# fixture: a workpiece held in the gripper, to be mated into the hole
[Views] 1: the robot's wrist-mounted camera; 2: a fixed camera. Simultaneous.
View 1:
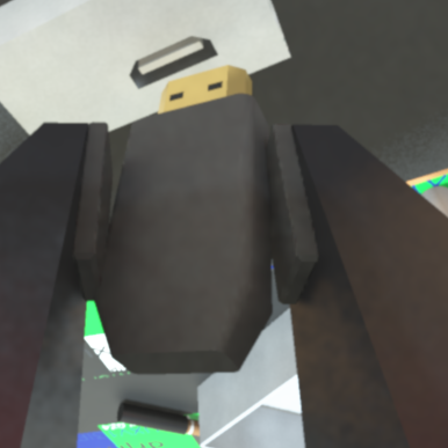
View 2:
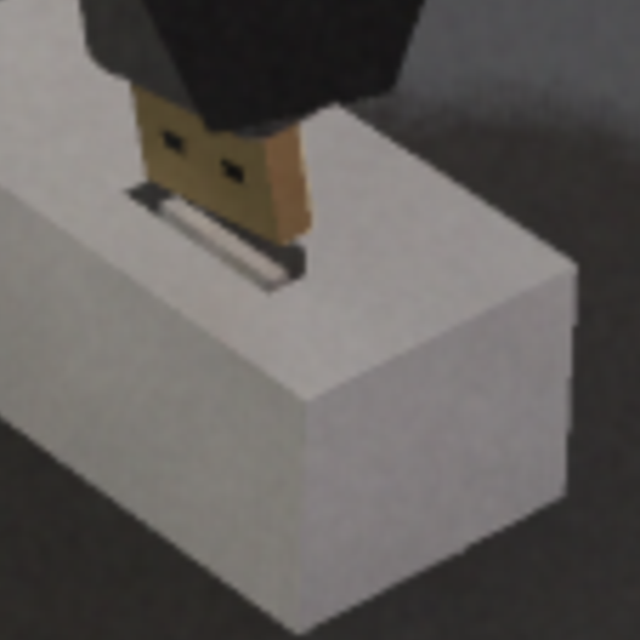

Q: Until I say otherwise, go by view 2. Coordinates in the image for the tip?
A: [239, 200]
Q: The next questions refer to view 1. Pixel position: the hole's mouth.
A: [170, 60]
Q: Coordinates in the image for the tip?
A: [203, 82]
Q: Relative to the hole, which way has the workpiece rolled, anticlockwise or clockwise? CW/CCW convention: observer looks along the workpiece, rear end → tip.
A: Clockwise
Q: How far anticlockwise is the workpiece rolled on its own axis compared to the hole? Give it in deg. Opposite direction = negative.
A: -2
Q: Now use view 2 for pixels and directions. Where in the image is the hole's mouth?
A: [224, 228]
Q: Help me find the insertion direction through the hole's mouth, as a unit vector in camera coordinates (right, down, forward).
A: [-0.03, 0.87, 0.50]
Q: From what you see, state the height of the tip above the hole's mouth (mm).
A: 6
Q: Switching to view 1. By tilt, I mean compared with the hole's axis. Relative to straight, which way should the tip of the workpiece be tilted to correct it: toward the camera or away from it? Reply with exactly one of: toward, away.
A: away
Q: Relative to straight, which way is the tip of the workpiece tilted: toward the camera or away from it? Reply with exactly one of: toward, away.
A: toward
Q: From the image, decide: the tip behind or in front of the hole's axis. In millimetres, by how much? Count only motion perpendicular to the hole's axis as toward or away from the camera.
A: 1 mm behind
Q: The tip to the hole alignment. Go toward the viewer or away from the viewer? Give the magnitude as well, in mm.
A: 1 mm toward
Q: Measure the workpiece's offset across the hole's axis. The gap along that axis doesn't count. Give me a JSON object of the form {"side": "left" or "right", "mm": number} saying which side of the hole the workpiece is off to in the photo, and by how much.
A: {"side": "right", "mm": 5}
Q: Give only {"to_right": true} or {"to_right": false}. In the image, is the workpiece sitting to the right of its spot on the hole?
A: {"to_right": true}
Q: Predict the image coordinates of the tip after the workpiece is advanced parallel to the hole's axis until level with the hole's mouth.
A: [201, 62]
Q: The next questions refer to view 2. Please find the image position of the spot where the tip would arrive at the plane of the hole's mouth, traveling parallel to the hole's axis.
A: [237, 273]
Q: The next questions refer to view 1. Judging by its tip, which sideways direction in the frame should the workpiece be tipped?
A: Left
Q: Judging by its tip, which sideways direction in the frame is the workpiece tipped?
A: Right
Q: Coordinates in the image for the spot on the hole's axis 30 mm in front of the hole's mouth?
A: [173, 197]
